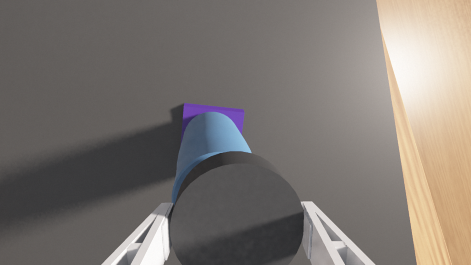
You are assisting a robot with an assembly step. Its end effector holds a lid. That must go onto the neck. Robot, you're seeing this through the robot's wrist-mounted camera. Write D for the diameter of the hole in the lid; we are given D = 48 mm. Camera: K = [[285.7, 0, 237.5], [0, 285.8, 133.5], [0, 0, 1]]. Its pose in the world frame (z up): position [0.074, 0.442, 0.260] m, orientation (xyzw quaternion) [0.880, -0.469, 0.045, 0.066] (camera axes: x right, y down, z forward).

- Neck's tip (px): (220, 198)
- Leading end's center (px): (234, 206)
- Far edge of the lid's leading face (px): (244, 257)
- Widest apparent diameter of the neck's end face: 93 px
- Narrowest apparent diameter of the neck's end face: 85 px
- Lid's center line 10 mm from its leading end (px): (236, 216)
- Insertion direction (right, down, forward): [-0.13, -0.21, 0.97]
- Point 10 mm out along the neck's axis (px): (222, 208)
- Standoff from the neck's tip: 9 mm
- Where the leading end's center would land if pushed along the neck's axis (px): (232, 198)
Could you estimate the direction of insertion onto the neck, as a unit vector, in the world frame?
[0.12, 0.07, -0.99]
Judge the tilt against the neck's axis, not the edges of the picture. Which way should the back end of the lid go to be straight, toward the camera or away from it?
Away from the camera, by 3°.
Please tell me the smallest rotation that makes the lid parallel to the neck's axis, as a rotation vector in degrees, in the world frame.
[3, -1, 0]
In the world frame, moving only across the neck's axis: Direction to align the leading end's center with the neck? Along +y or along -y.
+y
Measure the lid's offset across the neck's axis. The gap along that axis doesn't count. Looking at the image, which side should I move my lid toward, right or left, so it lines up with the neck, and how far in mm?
Left, 5 mm
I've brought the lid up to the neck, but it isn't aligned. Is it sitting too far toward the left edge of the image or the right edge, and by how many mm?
The right edge, 5 mm
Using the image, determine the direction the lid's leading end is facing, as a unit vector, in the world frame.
[0.10, 0.02, -0.99]
